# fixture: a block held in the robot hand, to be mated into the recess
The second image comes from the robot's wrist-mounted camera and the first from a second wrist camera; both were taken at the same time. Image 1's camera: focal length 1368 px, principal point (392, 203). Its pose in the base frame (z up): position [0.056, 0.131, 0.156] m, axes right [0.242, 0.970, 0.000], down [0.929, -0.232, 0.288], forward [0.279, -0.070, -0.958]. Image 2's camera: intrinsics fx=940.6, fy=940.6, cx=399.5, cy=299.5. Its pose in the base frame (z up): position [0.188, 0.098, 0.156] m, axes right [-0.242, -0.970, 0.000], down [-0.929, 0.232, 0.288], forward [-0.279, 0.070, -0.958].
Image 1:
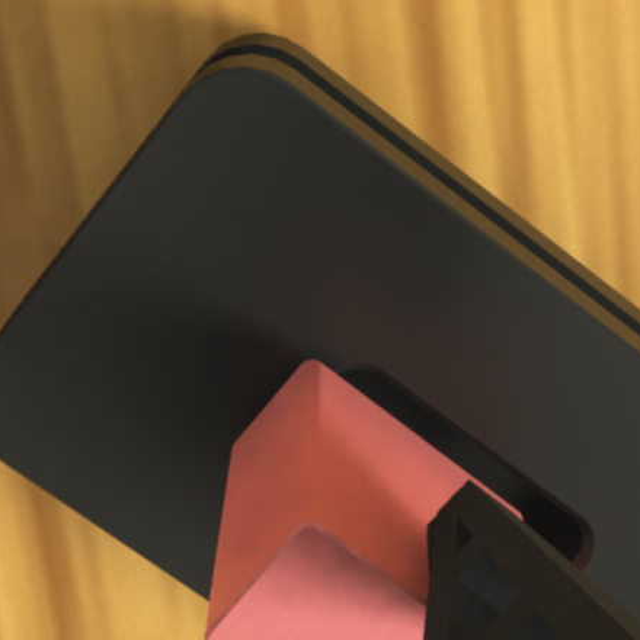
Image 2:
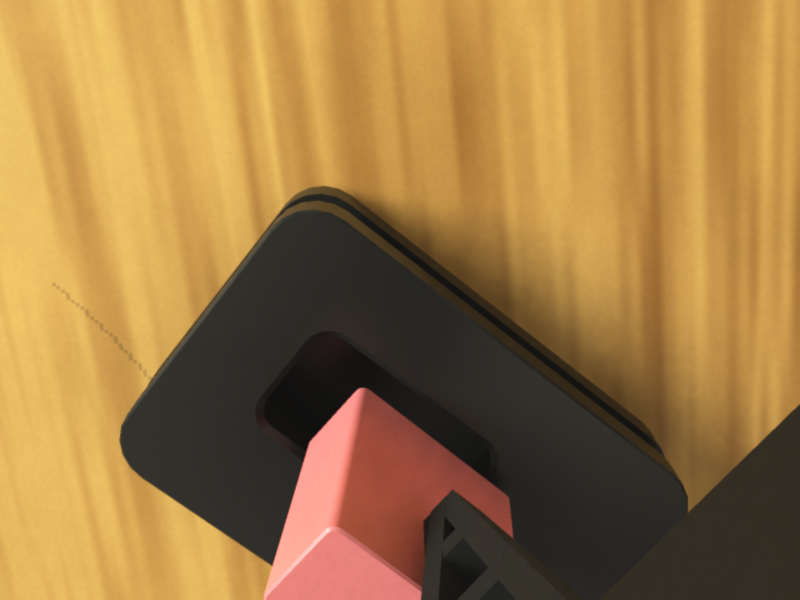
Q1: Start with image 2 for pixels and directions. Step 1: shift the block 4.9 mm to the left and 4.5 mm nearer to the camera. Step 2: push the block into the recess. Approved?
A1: Not yet. Tilt the block's tail end 3° to the right and 3° nearer to the camera, pivoting on its leading end. Then make that move, and push it straight in.
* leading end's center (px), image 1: (378, 484)
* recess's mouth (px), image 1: (423, 511)
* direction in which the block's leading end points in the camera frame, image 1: [-0.05, -0.23, 0.97]
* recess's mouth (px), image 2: (377, 438)
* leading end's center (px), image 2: (409, 472)
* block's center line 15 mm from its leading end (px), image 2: (404, 528)
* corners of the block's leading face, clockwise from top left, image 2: (362, 383), (513, 499), (454, 556), (305, 445)
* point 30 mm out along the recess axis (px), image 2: (372, 543)
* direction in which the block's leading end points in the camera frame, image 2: [0.05, -0.34, 0.94]
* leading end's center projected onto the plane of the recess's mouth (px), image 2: (409, 465)
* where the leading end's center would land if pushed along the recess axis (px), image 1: (378, 473)
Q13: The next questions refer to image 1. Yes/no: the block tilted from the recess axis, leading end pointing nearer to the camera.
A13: no
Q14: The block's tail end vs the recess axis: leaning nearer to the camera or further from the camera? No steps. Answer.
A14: nearer
